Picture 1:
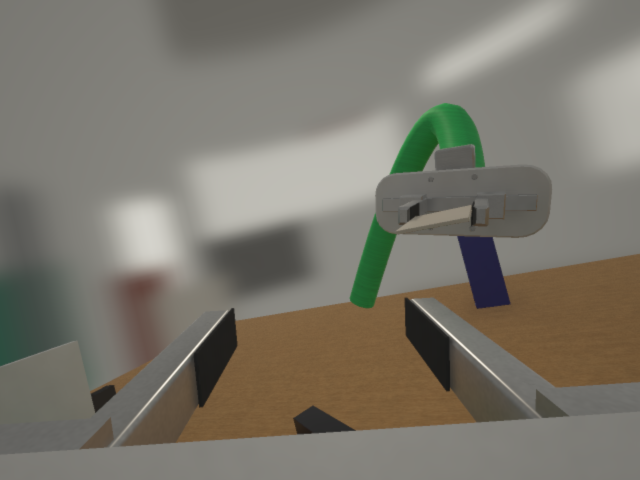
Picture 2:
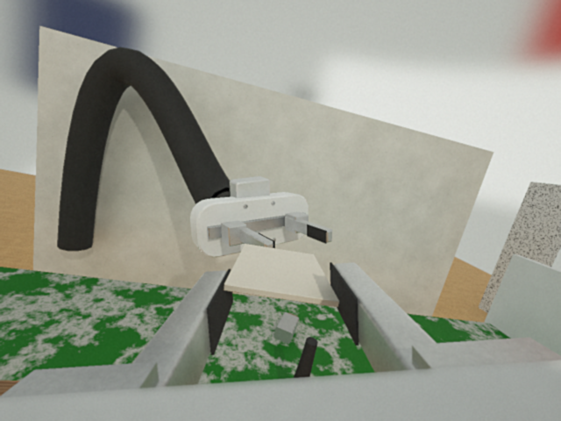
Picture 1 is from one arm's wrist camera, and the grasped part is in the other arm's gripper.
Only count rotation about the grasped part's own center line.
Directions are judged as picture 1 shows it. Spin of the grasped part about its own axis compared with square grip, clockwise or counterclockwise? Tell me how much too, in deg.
12.6° counterclockwise
